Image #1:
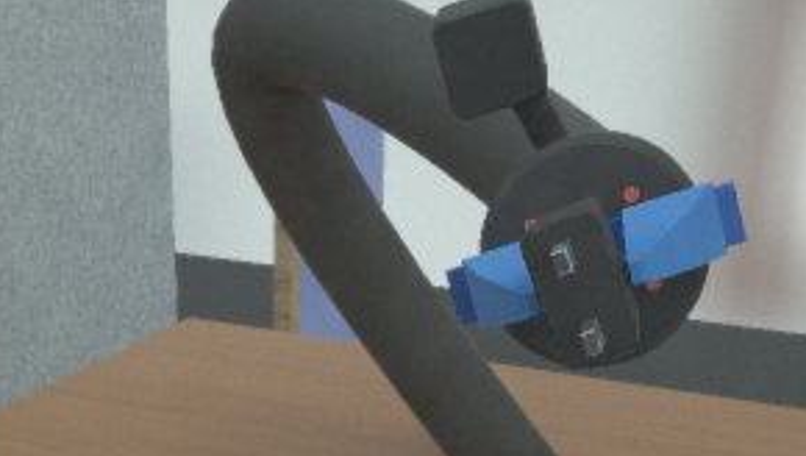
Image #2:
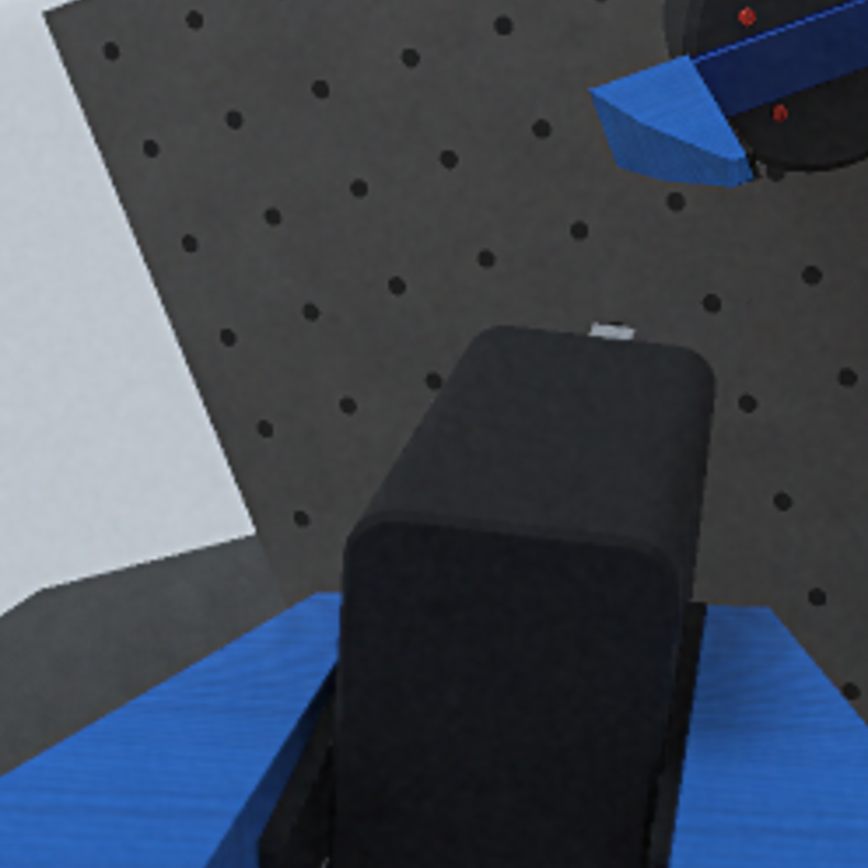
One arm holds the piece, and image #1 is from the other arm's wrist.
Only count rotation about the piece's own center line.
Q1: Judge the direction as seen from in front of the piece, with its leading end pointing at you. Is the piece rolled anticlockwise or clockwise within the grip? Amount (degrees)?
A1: anticlockwise, 5°

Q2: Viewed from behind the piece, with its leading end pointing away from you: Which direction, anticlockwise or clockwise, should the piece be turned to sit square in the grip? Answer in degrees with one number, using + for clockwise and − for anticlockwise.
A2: -5

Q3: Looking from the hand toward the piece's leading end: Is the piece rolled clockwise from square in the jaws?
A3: yes
